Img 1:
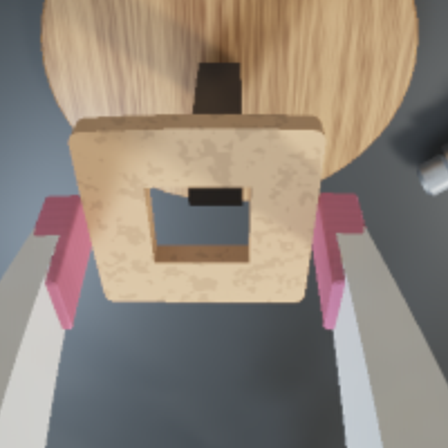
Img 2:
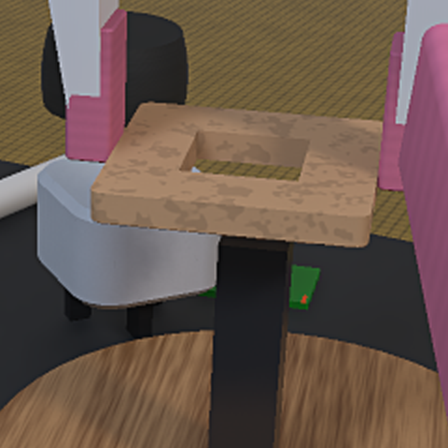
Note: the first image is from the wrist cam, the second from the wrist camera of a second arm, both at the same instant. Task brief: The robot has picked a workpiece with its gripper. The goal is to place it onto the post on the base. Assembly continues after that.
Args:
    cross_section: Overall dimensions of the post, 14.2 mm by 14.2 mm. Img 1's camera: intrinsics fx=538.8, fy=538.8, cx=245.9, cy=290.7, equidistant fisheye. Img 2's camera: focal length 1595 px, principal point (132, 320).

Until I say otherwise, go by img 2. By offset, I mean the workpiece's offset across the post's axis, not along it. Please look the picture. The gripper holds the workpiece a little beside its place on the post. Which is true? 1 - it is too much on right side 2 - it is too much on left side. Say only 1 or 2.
2
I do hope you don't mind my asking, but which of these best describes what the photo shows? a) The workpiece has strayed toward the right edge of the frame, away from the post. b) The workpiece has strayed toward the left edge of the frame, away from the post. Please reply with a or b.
b
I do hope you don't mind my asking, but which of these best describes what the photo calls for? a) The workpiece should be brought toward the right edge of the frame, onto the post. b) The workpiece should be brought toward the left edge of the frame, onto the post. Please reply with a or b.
a
